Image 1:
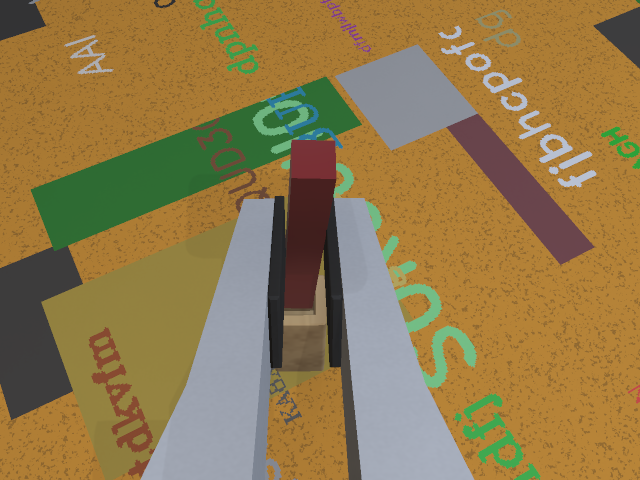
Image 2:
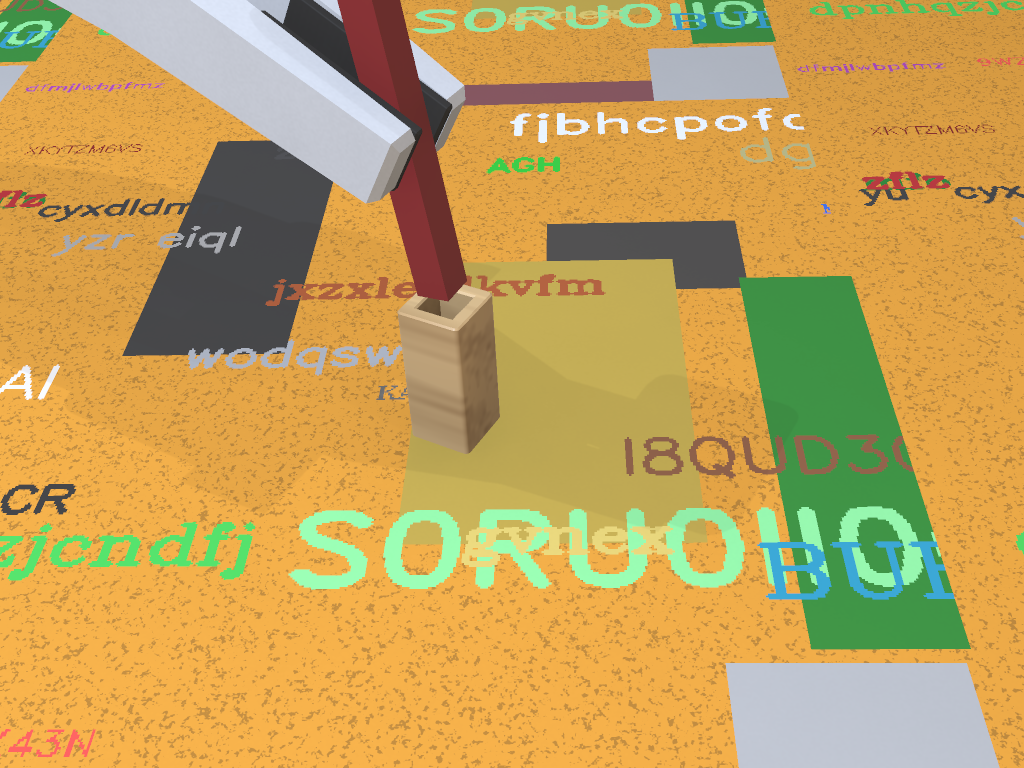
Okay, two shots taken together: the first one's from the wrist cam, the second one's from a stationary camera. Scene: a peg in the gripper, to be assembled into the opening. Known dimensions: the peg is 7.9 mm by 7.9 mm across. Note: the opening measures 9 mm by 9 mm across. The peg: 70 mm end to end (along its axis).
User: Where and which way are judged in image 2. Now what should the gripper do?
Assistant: Swing the peg's back end 7° right, pivoting on its leading end. Then slide it straight in.

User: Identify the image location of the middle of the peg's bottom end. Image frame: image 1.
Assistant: [297, 294]

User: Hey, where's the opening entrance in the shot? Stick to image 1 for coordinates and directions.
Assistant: [298, 299]

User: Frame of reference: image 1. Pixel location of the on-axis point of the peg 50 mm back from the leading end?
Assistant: [307, 211]

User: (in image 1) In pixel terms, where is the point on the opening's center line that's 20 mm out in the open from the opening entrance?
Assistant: [296, 263]

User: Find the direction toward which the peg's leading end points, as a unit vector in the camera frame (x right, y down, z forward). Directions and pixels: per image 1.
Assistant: [-0.07, 0.42, 0.91]

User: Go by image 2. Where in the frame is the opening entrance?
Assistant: [444, 301]

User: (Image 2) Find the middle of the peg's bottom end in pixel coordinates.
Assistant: [442, 288]

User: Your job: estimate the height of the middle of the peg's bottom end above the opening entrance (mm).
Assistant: 3.4 mm

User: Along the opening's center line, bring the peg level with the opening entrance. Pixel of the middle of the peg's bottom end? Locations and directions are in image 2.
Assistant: [443, 301]

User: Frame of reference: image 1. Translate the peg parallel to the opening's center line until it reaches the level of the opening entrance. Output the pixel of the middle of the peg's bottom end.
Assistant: [297, 300]

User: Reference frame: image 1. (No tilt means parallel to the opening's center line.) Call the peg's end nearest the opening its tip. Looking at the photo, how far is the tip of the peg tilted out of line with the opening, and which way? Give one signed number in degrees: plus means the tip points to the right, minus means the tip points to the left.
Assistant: -3°

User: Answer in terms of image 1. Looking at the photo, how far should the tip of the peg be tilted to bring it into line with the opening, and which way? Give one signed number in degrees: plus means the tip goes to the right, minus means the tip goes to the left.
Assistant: 3°
